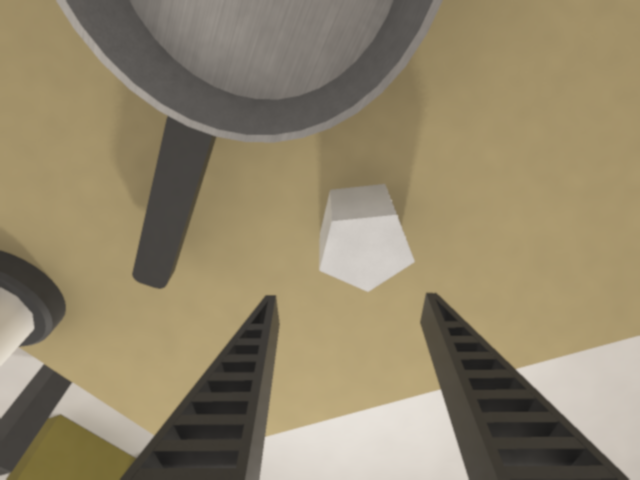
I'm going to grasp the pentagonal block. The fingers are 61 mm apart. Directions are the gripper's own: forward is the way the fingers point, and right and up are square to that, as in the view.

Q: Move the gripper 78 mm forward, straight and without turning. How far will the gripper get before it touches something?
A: About 58 mm

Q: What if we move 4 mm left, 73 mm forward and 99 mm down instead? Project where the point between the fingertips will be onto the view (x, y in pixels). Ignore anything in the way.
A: [334, 333]

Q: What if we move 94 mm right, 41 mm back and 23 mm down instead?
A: [623, 436]
